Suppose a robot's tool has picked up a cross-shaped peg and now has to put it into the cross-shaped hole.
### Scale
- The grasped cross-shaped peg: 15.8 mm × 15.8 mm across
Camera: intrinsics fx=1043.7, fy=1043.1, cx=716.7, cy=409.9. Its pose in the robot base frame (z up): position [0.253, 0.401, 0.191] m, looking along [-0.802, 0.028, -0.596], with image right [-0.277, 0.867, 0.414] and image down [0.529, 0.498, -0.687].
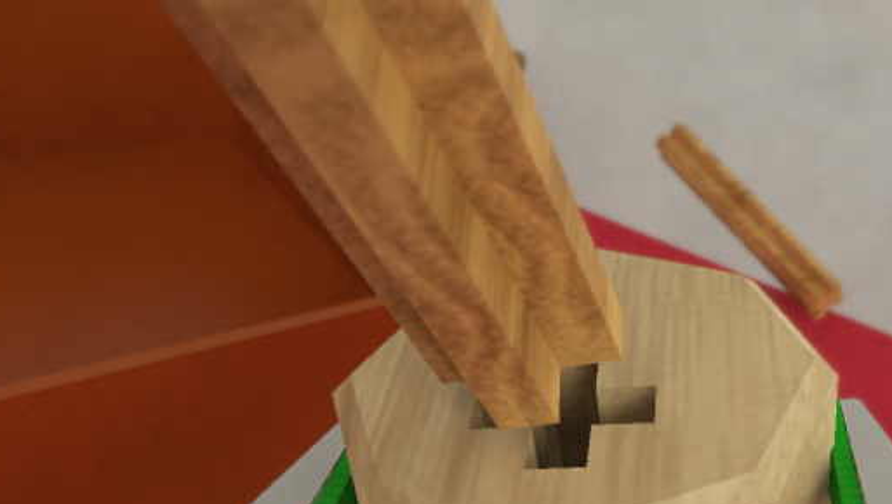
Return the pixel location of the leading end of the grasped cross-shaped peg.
(533, 347)
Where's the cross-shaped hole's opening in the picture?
(564, 407)
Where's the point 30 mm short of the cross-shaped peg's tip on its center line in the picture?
(380, 80)
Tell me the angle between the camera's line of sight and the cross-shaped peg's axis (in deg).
39 deg
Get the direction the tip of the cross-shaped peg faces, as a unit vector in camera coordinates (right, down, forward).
[0.17, 0.50, 0.85]
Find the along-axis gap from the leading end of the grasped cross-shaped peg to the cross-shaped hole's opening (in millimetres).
5 mm
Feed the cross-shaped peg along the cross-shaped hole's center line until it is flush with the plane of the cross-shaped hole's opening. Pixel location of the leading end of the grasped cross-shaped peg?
(540, 392)
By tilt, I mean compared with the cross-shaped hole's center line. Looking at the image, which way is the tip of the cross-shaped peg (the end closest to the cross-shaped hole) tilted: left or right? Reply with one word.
right
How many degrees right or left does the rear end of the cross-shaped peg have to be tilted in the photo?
12° right.
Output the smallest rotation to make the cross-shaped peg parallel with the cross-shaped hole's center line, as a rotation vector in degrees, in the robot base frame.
[-2, -20, -9]
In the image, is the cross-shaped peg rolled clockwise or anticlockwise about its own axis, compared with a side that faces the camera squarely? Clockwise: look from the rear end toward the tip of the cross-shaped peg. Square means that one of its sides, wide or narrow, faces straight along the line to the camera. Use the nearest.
clockwise
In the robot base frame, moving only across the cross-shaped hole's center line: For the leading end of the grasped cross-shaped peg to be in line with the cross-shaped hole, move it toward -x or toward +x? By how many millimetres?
+x, 1 mm
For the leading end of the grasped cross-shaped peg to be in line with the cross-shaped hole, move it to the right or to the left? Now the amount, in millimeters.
right, 2 mm
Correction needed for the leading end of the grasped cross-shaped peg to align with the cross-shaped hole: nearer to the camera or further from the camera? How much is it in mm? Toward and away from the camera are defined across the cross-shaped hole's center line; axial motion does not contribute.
nearer, 3 mm
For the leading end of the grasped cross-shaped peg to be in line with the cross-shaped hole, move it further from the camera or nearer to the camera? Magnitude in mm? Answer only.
nearer, 3 mm
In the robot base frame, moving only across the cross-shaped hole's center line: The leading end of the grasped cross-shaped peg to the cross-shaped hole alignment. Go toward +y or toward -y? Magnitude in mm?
+y, 3 mm
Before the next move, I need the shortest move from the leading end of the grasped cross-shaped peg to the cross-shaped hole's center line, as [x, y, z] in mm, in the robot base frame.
[1.5, 2.7, 1.1]
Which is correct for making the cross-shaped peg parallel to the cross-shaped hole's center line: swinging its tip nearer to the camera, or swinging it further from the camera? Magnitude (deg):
nearer, 18 deg
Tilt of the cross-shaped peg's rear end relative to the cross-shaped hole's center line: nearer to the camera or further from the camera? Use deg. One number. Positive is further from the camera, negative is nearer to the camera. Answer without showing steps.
-18
